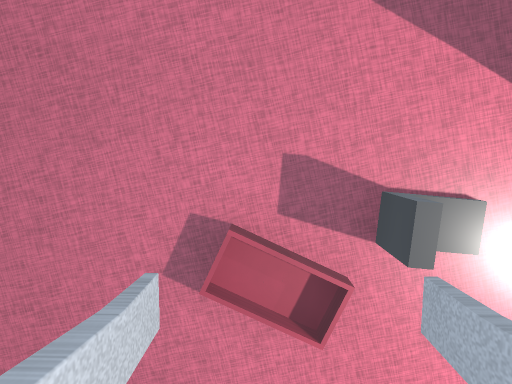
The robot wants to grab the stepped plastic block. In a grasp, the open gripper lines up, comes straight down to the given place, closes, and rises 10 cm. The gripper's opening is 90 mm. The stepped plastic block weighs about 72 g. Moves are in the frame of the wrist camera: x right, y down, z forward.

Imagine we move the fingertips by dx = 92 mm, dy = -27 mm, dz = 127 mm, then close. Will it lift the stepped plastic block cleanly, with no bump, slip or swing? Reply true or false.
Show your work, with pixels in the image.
Open fingertips: (336, 206) and (461, 207)
Their height above the table: 40 mm
Way in: clear.
The fingers overlap it by 24 mm from their tips.
Width at the pads: 17 mm
Once gripped, the pads press on it head-on.
Weight: about 72 g
Center of mass: (419, 224), 23 mm horizontally from the middle of where it's gripped
The pads can hold that.
Answer: true

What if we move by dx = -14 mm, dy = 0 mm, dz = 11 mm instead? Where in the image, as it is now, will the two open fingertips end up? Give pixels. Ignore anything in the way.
(131, 291) and (370, 294)

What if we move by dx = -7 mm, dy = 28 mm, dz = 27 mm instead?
(161, 346) and (374, 349)
